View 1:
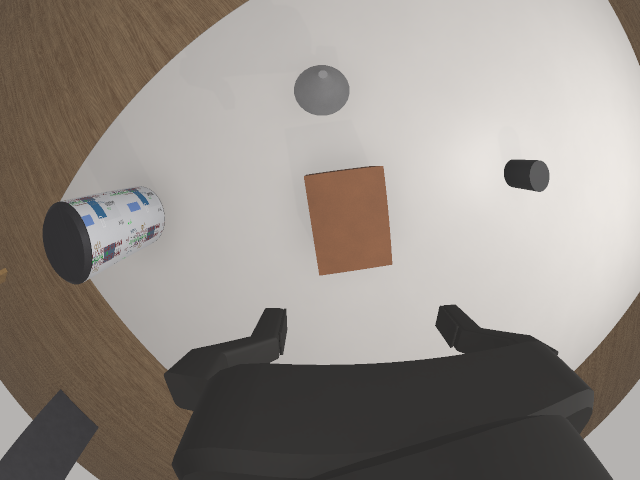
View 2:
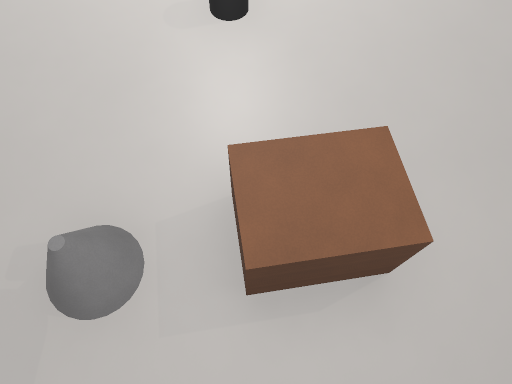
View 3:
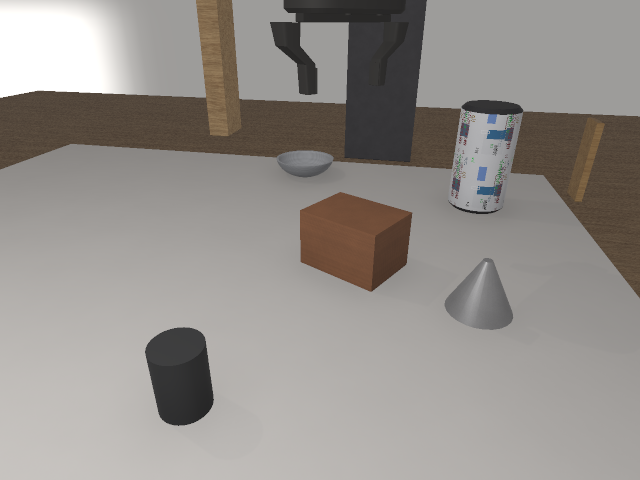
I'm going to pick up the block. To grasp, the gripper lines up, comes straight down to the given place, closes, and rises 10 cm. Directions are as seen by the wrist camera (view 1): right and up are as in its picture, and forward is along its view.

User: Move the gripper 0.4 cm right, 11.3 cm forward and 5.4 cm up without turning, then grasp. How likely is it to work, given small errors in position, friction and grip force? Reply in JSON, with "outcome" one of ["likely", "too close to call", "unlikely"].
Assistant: {"outcome": "likely"}

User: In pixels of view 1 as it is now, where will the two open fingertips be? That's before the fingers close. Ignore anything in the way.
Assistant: (307, 218) and (388, 219)

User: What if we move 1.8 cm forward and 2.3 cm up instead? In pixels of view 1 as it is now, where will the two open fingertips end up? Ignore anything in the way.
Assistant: (290, 264) and (425, 264)

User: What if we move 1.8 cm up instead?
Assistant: (286, 278) and (439, 277)

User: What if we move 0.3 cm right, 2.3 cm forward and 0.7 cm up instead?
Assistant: (297, 294) and (425, 292)

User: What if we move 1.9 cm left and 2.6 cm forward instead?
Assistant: (257, 304) and (385, 305)

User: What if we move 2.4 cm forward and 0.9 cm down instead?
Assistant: (292, 322) and (418, 319)

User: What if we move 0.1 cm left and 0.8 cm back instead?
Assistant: (282, 324) and (442, 320)

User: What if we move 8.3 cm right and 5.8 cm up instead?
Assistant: (463, 191) and (555, 201)

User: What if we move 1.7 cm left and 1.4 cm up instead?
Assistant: (248, 287) and (405, 288)
